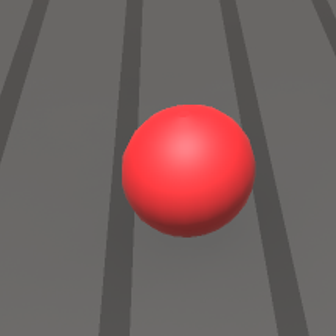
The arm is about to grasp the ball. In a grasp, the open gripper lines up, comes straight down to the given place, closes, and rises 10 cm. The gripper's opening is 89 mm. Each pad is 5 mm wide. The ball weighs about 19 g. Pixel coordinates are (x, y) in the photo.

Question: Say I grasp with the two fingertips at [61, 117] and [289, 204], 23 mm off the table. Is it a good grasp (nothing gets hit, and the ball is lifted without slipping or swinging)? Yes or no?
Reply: Yes
